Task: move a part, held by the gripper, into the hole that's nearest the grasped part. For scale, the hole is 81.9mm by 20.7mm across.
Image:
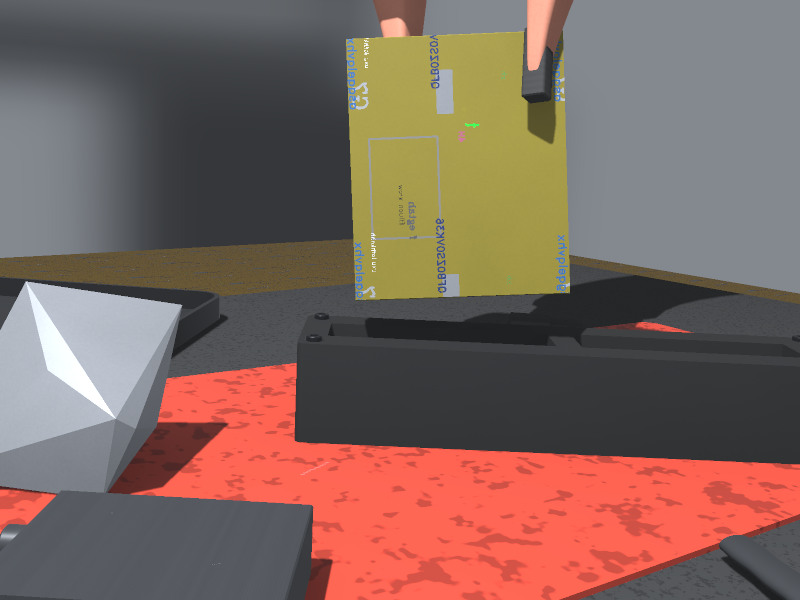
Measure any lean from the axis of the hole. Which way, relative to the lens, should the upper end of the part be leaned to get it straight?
Toward the lens
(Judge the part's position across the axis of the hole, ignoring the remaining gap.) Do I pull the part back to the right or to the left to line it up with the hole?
left
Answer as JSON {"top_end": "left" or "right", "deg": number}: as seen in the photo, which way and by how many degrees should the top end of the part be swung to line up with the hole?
{"top_end": "right", "deg": 5}
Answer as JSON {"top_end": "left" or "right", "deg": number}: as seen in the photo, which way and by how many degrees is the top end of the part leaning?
{"top_end": "left", "deg": 5}
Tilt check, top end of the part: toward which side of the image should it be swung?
Right
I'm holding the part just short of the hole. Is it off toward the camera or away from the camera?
It's off away from the camera.
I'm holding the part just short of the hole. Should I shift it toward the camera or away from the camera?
I should shift it toward the camera.
